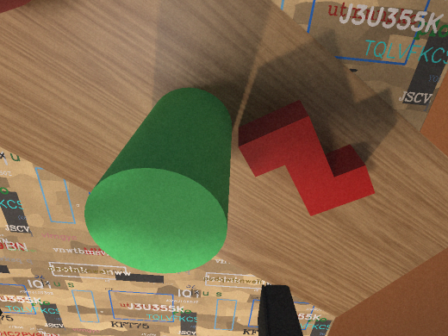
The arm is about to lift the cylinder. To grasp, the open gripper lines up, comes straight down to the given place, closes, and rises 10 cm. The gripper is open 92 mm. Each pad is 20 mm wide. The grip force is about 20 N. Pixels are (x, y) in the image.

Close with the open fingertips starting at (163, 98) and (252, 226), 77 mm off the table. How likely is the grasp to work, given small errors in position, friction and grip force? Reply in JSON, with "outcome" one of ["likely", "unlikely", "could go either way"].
{"outcome": "could go either way"}
